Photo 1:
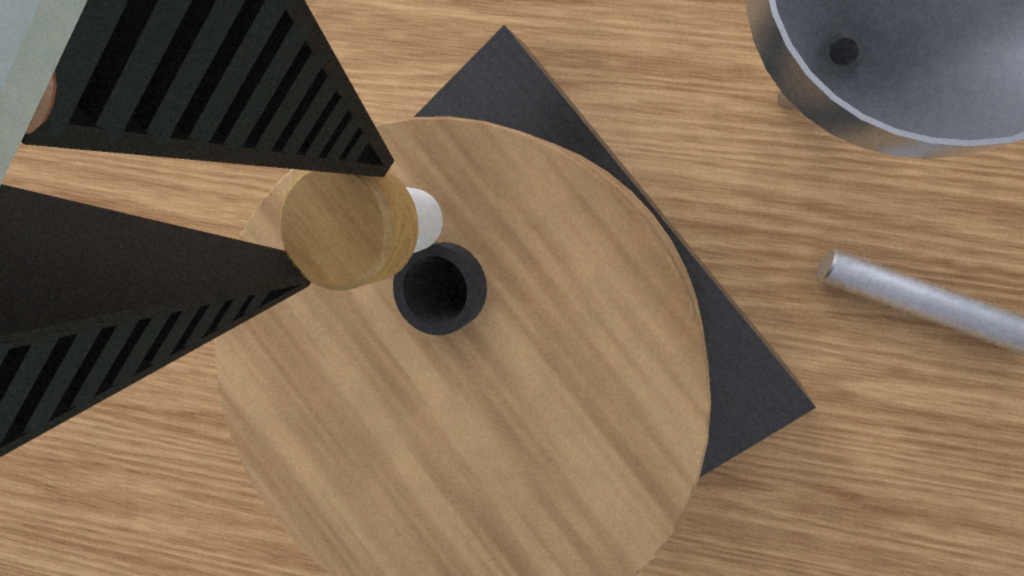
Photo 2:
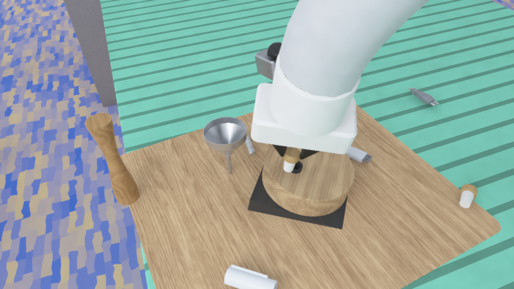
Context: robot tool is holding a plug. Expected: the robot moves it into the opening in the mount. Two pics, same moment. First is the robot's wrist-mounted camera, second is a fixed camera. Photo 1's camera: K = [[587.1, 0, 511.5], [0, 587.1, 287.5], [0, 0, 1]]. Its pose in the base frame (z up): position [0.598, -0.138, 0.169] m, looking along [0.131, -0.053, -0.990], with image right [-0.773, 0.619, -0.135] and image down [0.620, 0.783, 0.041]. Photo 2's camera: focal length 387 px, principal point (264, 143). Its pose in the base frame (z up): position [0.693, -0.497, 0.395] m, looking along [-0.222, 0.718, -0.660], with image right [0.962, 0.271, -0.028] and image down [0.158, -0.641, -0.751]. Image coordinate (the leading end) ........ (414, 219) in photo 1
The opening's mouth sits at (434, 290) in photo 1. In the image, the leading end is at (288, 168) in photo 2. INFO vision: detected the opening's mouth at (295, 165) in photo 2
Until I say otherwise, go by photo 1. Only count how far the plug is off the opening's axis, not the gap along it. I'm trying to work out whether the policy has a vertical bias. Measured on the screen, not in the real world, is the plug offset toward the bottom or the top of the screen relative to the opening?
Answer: Top
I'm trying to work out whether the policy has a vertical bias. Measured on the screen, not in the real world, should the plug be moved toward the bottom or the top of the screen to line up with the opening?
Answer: Bottom
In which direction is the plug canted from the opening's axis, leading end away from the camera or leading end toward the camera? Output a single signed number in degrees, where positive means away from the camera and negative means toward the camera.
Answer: 0.9
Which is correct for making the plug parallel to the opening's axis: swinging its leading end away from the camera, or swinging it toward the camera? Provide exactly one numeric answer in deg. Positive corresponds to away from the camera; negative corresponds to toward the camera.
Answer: -0.9
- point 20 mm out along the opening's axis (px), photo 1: (387, 309)
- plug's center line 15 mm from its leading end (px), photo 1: (377, 223)
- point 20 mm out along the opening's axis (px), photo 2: (298, 154)
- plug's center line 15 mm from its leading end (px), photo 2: (290, 160)
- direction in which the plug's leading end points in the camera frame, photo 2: [-0.14, 0.72, 0.68]
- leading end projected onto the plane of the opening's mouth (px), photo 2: (287, 170)
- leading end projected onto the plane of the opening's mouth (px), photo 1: (420, 219)
